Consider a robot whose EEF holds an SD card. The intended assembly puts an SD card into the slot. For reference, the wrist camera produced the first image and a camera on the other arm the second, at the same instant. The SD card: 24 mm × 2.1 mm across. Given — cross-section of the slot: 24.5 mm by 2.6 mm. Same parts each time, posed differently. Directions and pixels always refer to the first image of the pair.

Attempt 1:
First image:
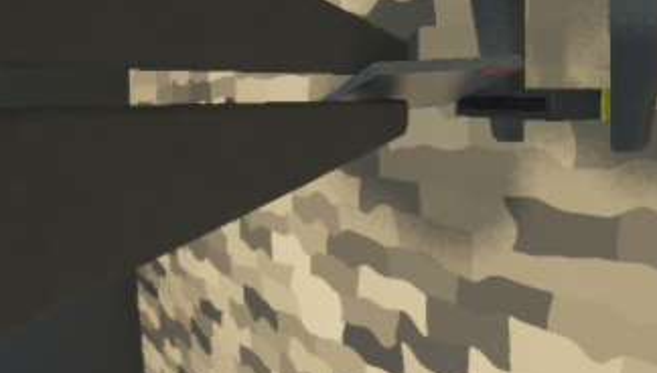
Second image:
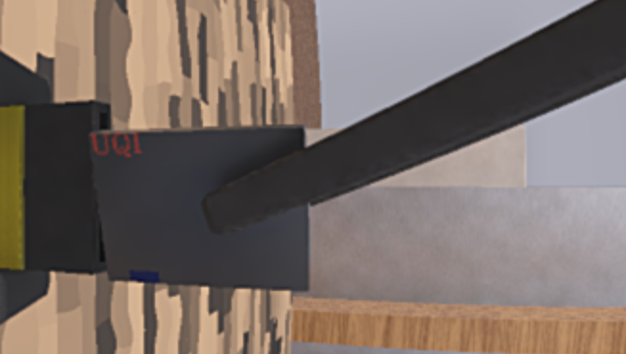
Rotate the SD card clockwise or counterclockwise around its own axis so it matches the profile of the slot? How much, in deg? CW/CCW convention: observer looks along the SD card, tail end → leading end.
19 degrees clockwise
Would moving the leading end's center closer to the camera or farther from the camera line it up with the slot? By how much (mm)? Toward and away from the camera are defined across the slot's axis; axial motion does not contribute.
3 mm closer
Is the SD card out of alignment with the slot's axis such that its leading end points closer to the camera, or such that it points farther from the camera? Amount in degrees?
0 degrees
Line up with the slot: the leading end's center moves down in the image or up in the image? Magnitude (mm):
4 mm down
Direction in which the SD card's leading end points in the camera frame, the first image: [0.82, -0.07, 0.57]
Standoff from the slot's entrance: 2 mm

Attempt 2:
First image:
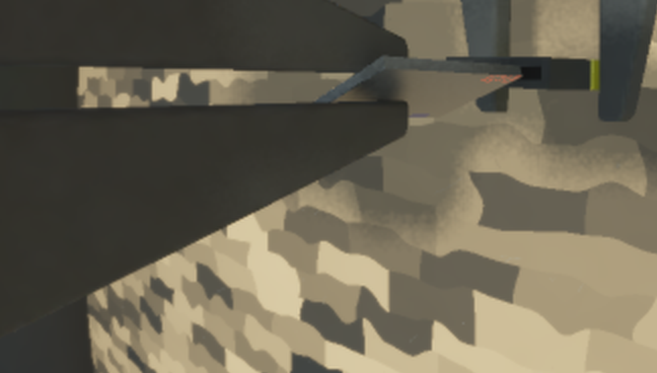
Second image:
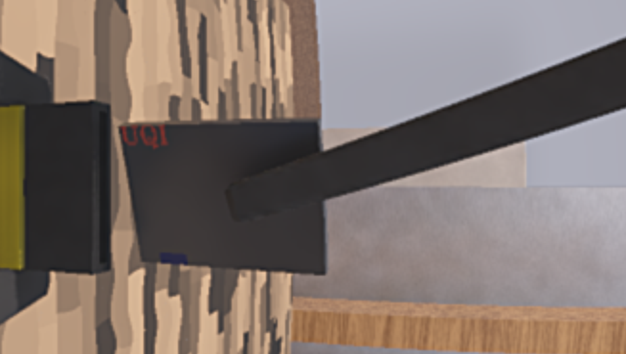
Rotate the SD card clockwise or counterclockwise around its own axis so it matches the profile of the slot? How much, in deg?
22 degrees clockwise
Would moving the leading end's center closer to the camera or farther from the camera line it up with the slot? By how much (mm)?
1 mm closer
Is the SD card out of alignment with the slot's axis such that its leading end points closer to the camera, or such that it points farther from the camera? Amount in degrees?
1 degree closer
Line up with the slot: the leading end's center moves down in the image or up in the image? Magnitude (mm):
4 mm up
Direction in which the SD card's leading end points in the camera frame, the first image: [0.78, 0.02, 0.63]
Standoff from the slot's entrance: 3 mm
